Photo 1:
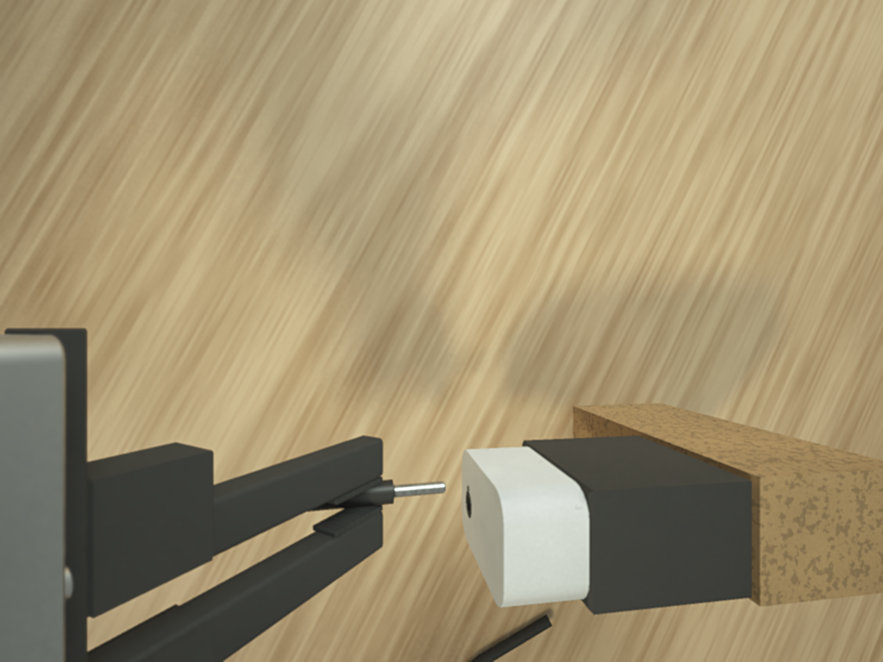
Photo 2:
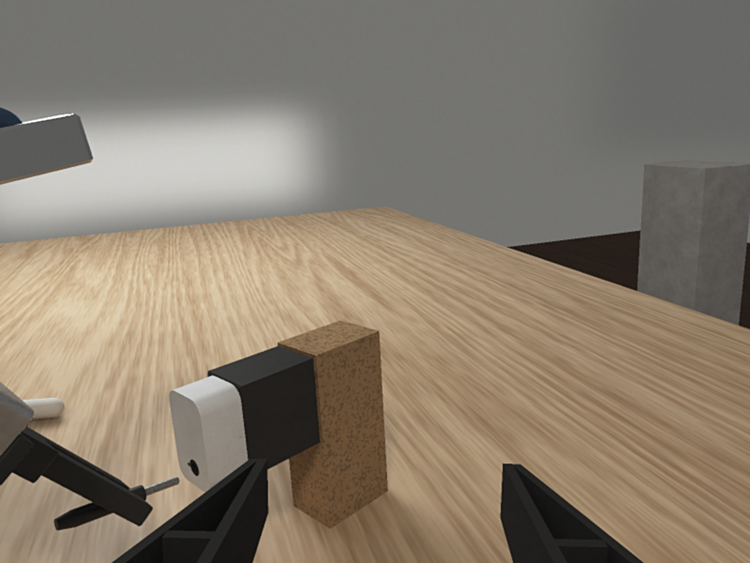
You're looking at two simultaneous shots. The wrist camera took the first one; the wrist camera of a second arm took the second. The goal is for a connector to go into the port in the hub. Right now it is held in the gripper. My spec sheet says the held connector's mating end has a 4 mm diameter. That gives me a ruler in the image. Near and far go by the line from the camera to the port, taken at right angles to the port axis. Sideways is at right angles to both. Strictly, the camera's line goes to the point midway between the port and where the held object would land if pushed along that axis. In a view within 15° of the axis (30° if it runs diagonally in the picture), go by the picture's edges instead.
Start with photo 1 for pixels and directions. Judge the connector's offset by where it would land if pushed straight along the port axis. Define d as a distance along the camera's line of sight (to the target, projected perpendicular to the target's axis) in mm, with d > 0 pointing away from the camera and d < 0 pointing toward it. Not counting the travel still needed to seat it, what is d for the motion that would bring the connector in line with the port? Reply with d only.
-3.1
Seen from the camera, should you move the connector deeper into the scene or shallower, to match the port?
Shallower
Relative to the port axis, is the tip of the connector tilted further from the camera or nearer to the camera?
Further
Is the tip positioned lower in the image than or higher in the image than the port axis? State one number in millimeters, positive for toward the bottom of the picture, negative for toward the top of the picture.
-5.8
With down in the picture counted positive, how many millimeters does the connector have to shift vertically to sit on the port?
5.8 mm
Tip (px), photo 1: (444, 487)
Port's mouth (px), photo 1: (468, 504)
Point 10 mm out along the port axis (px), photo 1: (439, 506)
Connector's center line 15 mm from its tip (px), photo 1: (401, 490)
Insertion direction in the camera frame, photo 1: [0.99, 0.00, 0.15]
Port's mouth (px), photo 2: (194, 467)
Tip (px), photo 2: (178, 480)
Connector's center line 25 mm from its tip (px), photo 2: (128, 498)
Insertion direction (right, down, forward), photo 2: [0.70, -0.22, 0.68]
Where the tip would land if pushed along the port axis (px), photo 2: (191, 473)
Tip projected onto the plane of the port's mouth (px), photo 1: (465, 485)
